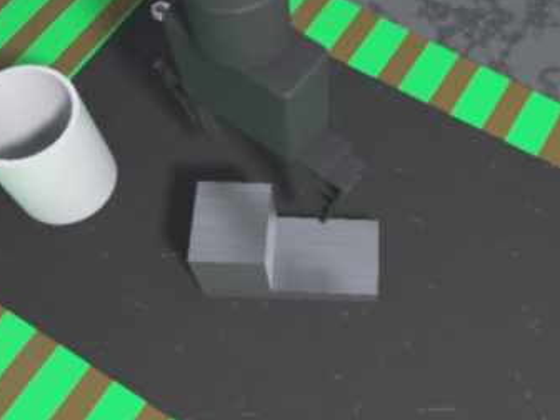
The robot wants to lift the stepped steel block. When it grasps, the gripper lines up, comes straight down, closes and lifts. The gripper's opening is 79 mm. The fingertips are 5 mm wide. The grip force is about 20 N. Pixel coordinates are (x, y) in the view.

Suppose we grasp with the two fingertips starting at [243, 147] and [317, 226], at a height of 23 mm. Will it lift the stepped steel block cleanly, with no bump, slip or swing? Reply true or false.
false
